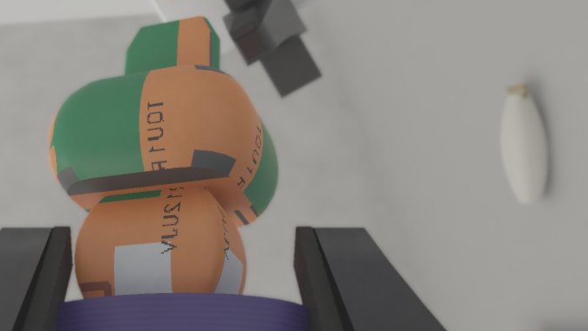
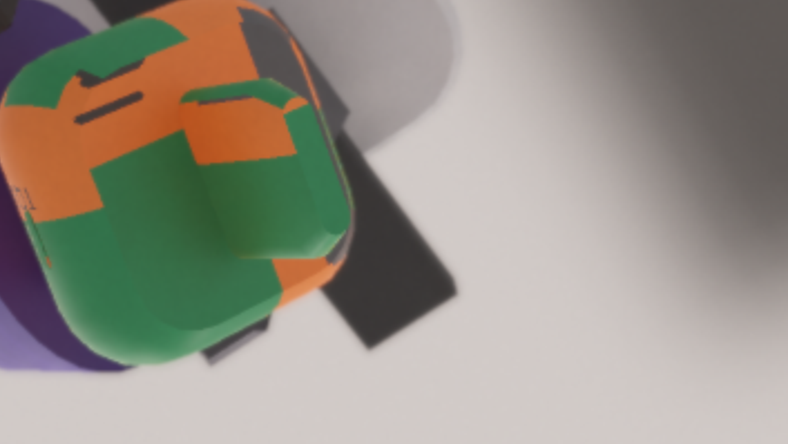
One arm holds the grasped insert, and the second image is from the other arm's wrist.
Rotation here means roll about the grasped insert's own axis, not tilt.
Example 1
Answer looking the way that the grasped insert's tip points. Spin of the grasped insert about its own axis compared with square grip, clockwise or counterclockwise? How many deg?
counterclockwise, 20°
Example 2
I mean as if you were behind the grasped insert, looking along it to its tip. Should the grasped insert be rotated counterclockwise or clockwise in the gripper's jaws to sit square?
clockwise
